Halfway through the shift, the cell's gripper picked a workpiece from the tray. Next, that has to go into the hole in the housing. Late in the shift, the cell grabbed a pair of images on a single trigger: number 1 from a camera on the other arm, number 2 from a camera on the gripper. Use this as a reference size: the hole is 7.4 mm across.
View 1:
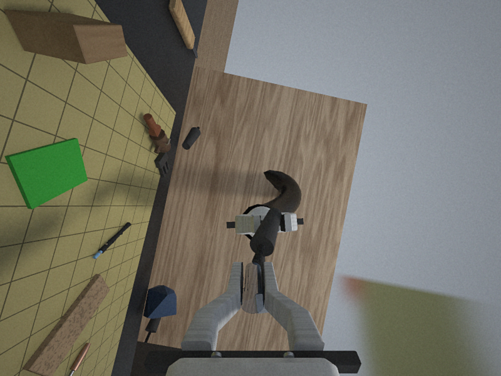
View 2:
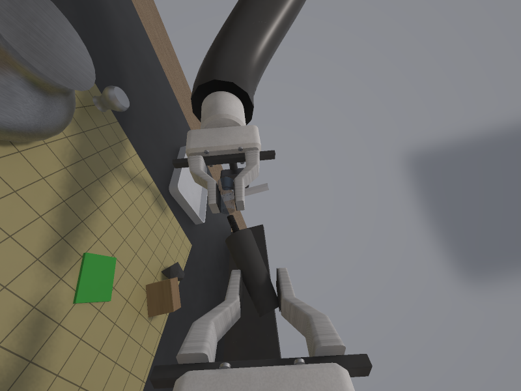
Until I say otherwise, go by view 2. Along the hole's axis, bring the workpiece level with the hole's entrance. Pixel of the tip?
(229, 211)
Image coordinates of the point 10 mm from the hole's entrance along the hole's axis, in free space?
(228, 221)
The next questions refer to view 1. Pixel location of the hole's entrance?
(253, 267)
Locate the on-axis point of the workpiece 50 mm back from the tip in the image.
(269, 227)
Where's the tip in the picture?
(255, 262)
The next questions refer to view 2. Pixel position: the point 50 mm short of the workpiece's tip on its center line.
(253, 271)
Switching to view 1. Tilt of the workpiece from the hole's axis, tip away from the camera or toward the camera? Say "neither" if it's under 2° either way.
neither
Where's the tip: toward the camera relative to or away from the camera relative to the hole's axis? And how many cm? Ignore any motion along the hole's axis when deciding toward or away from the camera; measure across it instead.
Toward, 0.11 cm
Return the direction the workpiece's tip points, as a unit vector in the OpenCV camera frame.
[-0.31, 0.39, -0.87]
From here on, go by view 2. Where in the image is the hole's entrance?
(227, 211)
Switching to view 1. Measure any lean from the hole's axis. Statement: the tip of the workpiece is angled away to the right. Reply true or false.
false
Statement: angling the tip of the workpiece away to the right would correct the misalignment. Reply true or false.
true
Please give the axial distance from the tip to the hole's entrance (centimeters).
0.48 cm
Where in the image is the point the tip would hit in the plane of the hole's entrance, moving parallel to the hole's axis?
(255, 266)
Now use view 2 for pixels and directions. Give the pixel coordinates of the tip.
(230, 216)
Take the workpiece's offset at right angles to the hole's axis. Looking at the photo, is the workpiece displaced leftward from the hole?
No
